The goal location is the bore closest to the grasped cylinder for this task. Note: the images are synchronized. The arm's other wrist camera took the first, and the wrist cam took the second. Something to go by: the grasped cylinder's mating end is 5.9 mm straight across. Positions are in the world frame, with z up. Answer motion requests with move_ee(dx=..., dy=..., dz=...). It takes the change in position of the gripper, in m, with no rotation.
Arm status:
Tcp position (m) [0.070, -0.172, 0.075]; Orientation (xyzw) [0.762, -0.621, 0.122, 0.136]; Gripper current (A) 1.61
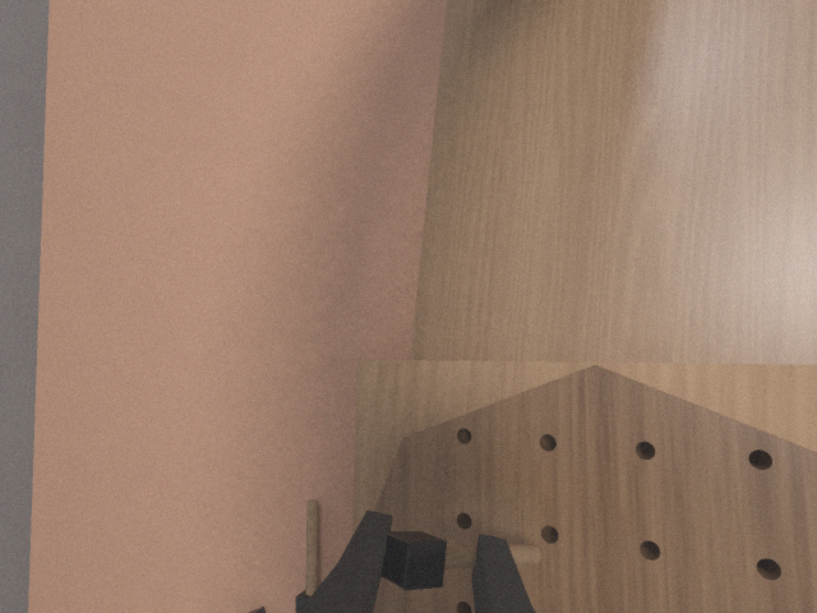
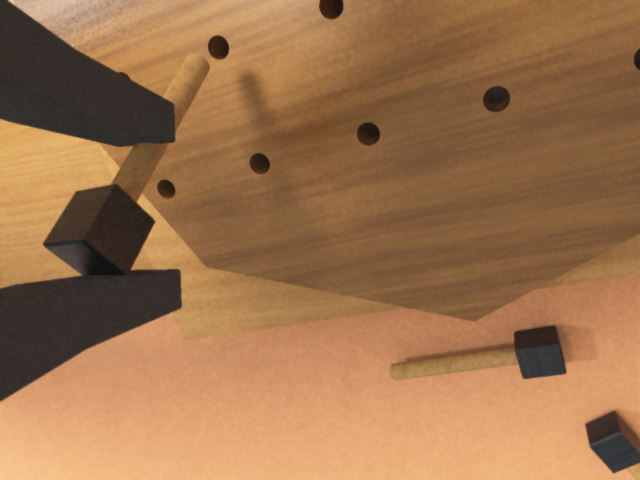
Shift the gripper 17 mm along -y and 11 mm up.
move_ee(dx=0.000, dy=-0.017, dz=0.011)

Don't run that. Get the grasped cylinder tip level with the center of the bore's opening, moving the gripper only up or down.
move_ee(dx=0.000, dy=0.000, dz=-0.016)

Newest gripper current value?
1.61 A
